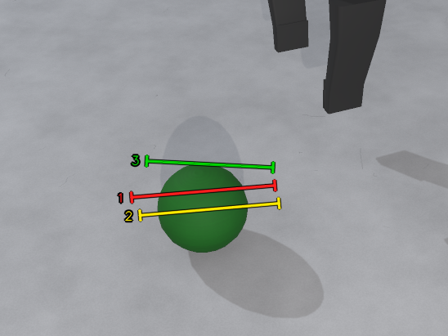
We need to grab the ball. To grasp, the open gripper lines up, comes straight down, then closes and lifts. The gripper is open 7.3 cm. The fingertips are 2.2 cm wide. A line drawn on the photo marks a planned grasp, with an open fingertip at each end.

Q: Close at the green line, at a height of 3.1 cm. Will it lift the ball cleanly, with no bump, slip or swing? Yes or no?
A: No
